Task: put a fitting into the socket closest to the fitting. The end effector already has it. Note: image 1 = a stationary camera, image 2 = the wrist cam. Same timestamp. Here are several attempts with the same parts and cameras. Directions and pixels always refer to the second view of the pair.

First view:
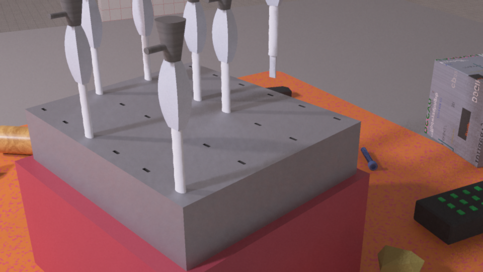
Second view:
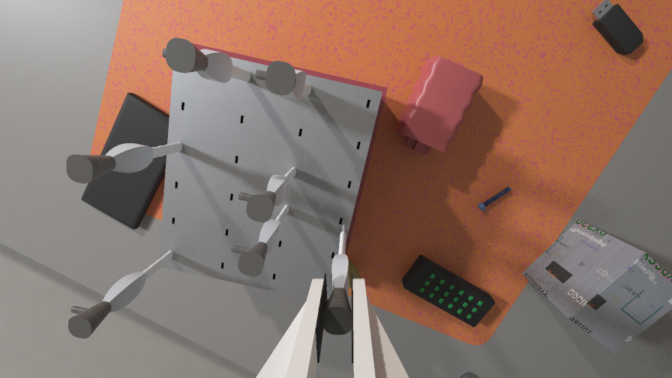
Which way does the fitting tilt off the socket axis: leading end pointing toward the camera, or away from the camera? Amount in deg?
0 degrees
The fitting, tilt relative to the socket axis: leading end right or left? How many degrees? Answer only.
0 degrees
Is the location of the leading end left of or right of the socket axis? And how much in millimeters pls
Right, 2.1 mm
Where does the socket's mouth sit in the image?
[340, 221]
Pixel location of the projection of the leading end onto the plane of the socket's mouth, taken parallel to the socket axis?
[344, 221]

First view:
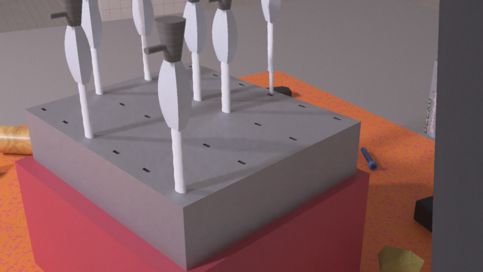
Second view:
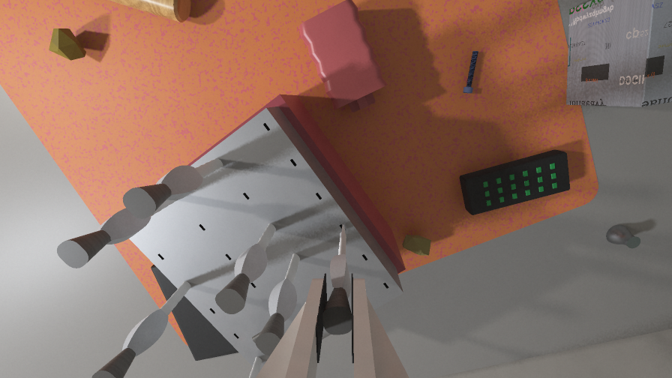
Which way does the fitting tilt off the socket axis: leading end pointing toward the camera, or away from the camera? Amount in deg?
Away, 2 degrees
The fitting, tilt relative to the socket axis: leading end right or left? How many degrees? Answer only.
Right, 1 degree
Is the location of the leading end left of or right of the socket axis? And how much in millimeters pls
Right, 0.8 mm
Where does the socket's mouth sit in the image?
[342, 227]
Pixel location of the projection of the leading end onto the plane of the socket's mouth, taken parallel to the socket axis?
[343, 226]
